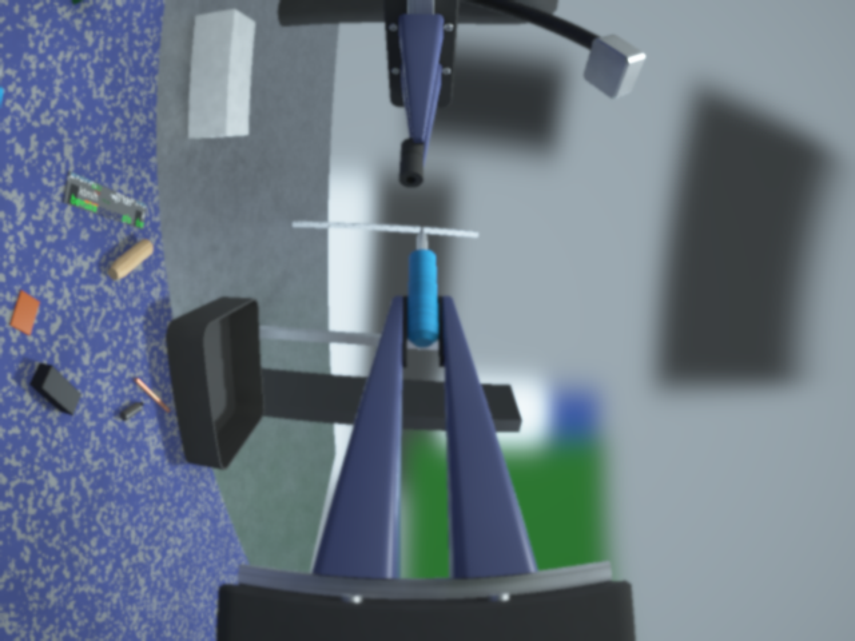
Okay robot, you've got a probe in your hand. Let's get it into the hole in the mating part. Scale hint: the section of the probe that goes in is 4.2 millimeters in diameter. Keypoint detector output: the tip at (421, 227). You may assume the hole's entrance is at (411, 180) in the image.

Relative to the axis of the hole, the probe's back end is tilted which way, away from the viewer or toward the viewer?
toward
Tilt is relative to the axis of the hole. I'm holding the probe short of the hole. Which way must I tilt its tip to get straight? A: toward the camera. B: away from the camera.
A
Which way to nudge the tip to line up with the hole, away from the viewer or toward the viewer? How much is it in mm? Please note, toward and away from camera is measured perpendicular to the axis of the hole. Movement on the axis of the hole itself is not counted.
toward, 5 mm
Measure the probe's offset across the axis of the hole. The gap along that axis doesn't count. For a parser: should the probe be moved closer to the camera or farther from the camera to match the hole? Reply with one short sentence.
It should be moved closer to the camera.
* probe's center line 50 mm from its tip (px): (422, 326)
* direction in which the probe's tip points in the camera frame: [-0.02, -0.83, 0.56]
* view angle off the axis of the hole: 48°
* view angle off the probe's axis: 43°
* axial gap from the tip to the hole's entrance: 22 mm
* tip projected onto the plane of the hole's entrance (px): (422, 187)
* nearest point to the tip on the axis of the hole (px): (409, 219)
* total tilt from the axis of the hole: 12°
